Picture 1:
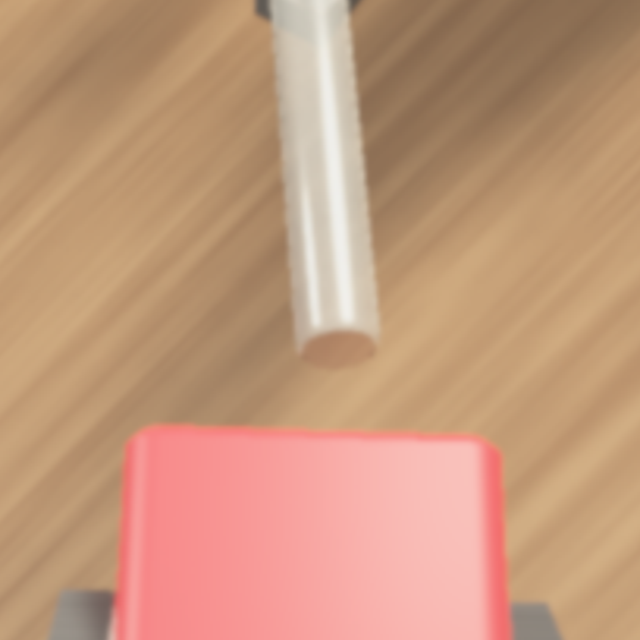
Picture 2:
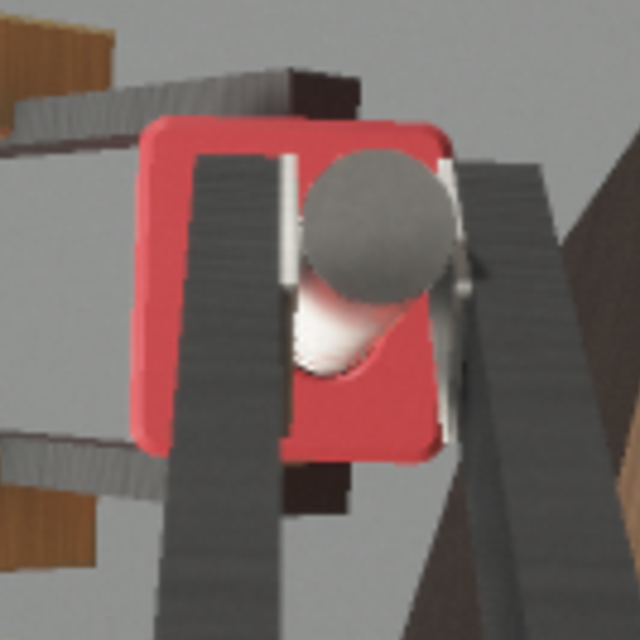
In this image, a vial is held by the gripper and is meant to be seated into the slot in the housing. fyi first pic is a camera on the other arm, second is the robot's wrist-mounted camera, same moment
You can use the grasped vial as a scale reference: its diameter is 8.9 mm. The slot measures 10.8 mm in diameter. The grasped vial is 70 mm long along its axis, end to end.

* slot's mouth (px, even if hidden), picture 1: (335, 513)

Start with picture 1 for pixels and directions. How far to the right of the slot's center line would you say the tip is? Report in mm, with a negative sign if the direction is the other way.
0.3
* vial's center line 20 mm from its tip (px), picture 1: (325, 197)
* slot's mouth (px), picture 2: (326, 323)

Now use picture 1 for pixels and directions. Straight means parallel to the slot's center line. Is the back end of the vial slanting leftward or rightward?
It slants leftward.
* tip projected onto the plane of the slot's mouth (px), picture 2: (326, 326)
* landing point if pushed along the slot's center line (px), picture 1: (339, 513)
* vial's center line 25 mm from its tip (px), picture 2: (340, 299)
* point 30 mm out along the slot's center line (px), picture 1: (335, 262)
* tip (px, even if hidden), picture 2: (327, 324)
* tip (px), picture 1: (338, 350)
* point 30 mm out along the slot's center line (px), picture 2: (328, 319)
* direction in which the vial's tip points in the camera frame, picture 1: [0.04, 0.93, -0.37]
